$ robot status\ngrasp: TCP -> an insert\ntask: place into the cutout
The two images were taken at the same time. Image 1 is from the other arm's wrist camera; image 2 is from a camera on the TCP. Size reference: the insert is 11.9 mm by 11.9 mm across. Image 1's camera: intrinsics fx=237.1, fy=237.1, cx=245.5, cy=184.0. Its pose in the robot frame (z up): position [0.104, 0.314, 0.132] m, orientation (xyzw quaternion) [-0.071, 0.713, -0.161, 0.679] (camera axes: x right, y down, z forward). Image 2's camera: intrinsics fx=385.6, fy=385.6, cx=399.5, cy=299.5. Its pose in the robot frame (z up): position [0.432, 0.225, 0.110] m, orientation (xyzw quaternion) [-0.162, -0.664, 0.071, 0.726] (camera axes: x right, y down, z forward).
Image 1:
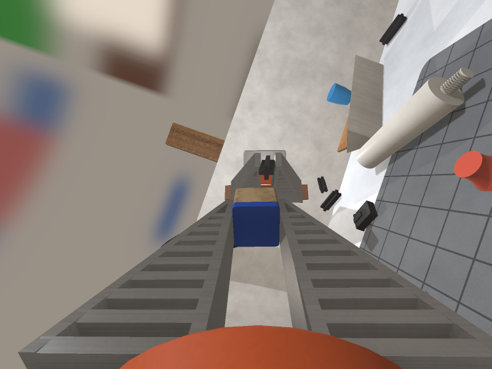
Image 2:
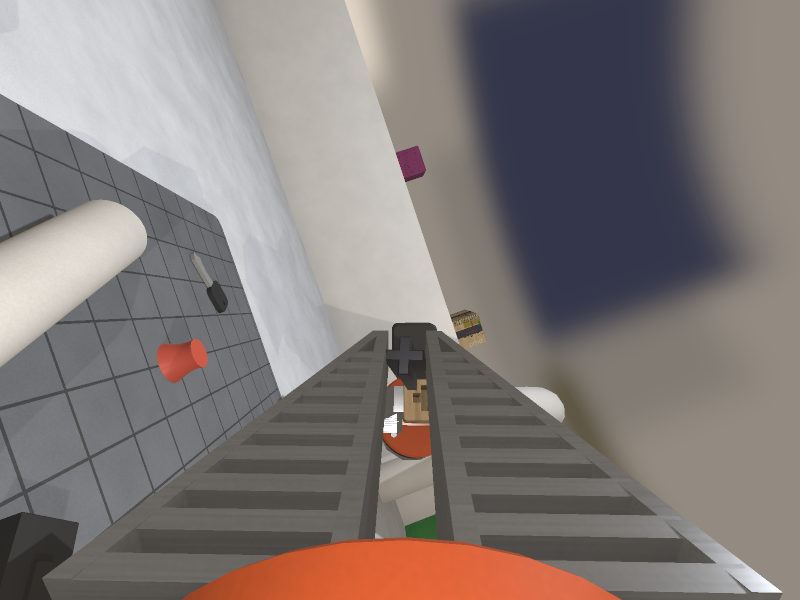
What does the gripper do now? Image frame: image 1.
Swing the insert's rear end 6° left, pivoting on its tip. Shift the insert 8.7 mm left and 1.5 mm away from the camera. Then slide it straight in.
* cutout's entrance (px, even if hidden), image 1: (255, 205)
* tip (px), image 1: (266, 172)
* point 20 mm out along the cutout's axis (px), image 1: (255, 192)
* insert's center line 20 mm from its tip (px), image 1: (267, 166)
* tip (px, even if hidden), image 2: (412, 374)
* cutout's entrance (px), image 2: (425, 397)
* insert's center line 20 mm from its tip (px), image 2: (408, 365)
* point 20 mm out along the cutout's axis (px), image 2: (428, 392)
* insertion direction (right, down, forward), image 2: [-0.01, 0.36, 0.93]
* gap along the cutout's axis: 54.2 mm
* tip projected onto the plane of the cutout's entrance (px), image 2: (409, 393)
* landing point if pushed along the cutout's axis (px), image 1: (270, 202)

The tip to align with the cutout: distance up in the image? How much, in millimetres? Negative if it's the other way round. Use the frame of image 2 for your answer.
-2.2

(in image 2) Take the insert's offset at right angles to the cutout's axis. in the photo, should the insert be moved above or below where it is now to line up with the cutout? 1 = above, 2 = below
2
